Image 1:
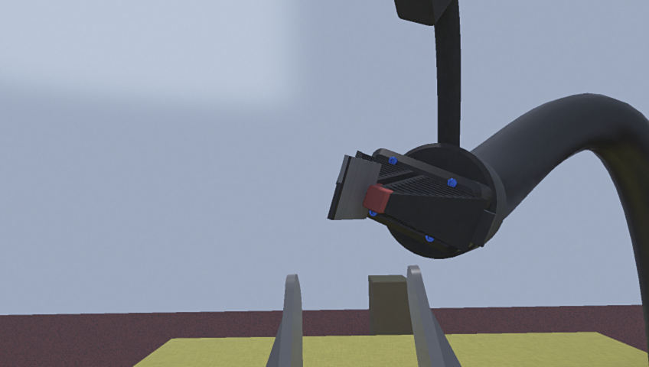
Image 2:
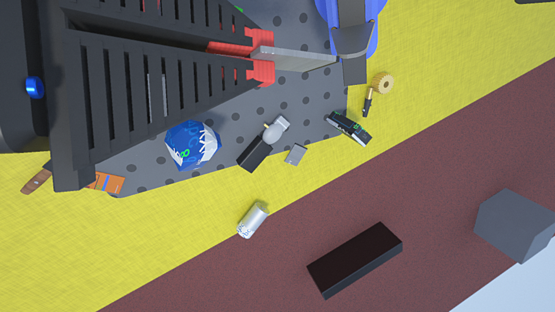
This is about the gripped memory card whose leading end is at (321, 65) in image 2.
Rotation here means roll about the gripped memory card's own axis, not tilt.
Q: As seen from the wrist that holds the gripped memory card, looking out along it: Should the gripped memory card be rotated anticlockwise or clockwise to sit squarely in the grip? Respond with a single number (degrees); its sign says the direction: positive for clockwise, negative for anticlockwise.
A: -5

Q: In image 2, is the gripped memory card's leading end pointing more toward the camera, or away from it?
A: away

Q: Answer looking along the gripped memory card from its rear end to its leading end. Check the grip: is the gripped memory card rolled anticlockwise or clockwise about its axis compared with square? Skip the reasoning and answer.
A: clockwise

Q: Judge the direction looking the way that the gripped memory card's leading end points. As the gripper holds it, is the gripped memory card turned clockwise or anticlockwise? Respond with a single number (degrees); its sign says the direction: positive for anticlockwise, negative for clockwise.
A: -5

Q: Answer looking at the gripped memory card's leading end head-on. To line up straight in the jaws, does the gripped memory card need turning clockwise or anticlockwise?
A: clockwise
